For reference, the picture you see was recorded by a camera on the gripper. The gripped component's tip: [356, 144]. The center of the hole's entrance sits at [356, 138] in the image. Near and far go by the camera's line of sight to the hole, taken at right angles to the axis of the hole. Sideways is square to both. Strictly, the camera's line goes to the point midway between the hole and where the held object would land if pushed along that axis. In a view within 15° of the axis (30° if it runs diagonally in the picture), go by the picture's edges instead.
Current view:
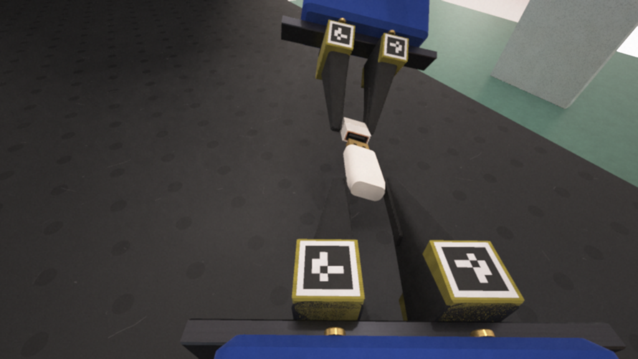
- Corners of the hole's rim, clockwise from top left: [348, 131], [368, 137], [365, 145], [345, 139]
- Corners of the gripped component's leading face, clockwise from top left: [348, 138], [368, 144], [364, 150], [345, 144]
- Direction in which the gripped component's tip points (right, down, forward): [0.02, -0.56, 0.83]
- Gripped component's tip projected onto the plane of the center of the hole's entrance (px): [355, 140]

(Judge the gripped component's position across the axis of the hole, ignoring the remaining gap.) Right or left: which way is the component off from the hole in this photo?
It's off to the left.

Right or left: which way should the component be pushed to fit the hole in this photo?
It should be pushed to the right.

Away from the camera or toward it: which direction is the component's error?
Away from the camera.

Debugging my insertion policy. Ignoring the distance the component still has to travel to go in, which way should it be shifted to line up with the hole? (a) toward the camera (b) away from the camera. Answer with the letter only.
a

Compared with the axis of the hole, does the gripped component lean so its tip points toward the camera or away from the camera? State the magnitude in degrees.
Toward, 3 deg

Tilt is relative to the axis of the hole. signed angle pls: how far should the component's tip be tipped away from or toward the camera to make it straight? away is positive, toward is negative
+3°

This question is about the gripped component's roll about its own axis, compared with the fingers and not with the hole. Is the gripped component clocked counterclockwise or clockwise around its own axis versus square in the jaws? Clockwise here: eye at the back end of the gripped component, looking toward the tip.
Clockwise

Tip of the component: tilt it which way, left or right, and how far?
2° to the left

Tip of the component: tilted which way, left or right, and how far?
2° to the right

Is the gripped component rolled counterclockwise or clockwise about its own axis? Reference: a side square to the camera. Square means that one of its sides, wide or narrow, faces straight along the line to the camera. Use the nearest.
Clockwise

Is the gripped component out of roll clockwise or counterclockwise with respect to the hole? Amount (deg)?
Clockwise, 2 deg
